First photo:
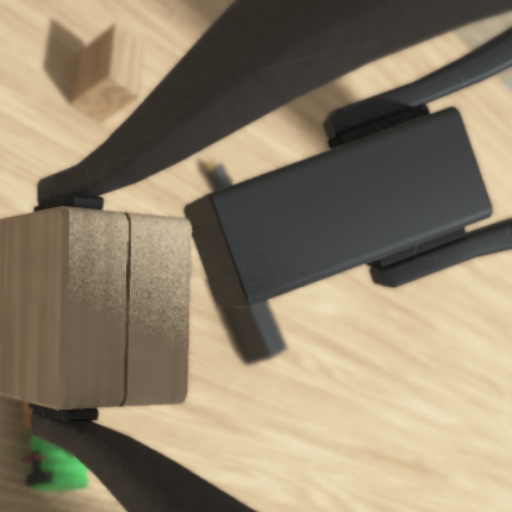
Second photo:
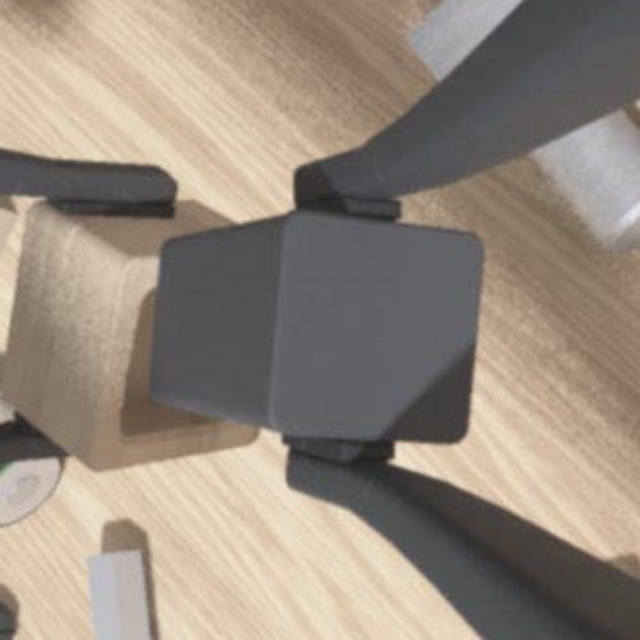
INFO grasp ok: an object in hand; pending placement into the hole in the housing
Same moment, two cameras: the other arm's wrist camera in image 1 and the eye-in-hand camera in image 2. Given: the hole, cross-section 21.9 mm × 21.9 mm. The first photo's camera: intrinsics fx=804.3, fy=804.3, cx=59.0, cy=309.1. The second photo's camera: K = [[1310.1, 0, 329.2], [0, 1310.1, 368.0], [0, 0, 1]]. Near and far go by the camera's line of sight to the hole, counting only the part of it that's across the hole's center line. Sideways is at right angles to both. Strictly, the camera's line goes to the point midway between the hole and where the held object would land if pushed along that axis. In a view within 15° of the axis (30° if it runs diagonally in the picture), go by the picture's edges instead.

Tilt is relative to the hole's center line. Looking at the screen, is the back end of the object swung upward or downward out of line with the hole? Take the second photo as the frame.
upward
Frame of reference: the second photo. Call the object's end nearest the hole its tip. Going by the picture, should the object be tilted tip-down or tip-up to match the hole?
tip-up
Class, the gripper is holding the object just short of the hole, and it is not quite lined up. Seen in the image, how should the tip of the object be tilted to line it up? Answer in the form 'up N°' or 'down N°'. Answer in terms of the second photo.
up 7.7°
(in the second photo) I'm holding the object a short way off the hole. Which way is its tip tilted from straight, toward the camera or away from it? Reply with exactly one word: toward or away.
away
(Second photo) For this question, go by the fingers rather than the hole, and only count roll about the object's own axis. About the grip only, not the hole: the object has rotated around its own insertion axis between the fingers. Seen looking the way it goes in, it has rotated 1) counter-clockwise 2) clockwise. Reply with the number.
2
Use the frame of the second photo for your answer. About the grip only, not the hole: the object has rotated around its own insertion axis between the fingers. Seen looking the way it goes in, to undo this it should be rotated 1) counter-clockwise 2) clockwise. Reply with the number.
1
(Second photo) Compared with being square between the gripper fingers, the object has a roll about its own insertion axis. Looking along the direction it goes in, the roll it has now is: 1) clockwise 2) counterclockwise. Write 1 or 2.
1
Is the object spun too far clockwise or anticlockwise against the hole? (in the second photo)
clockwise
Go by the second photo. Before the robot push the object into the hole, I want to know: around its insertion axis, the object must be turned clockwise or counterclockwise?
Counterclockwise
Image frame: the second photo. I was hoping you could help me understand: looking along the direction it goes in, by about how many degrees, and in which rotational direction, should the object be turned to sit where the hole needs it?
4.5° counterclockwise
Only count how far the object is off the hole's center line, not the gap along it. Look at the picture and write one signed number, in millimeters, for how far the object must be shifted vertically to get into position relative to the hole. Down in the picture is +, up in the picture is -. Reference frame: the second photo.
+6.1 mm
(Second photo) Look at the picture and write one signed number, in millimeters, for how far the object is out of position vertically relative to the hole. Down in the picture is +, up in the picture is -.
-6.1 mm
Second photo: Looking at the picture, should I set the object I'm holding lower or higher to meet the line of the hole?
lower
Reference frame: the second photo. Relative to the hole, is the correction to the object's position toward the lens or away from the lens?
Away from the lens
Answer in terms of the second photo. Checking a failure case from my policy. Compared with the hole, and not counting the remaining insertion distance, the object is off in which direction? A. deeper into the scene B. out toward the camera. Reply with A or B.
B
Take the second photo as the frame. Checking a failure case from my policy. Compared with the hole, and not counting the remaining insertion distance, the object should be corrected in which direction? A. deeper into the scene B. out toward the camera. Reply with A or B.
A
